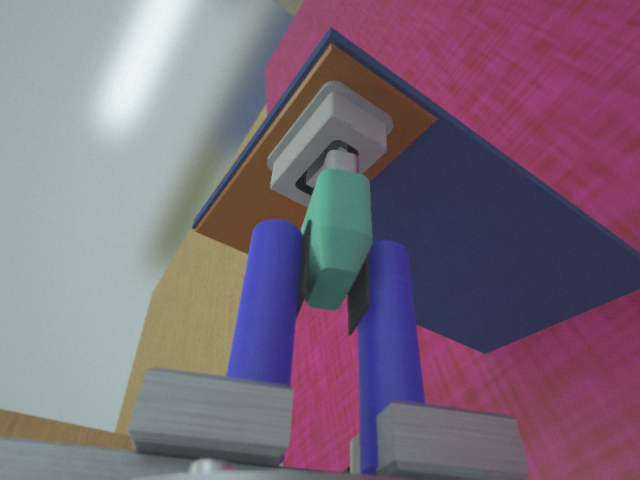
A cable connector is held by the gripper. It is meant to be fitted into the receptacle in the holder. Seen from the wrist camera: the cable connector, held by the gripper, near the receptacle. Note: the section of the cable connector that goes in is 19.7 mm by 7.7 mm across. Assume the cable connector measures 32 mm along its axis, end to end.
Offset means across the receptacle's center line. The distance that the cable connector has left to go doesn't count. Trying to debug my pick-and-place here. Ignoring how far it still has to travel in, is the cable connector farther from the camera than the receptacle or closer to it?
Closer
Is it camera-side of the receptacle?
Yes.
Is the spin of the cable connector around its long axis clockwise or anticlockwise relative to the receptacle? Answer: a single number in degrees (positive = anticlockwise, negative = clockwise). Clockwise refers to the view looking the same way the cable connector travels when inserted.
21
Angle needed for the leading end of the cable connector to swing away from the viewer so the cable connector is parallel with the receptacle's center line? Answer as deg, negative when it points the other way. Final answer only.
0
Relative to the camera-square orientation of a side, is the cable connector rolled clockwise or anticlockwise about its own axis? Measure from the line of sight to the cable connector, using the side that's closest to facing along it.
clockwise
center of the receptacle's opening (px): (325, 170)
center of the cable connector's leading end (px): (333, 181)
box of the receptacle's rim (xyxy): [295, 139, 358, 196]
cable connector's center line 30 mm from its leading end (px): (330, 282)
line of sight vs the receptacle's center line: 41°
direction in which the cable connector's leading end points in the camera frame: [0.04, -0.77, 0.64]
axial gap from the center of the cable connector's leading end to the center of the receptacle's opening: 7.7 mm
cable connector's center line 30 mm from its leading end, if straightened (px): (330, 282)
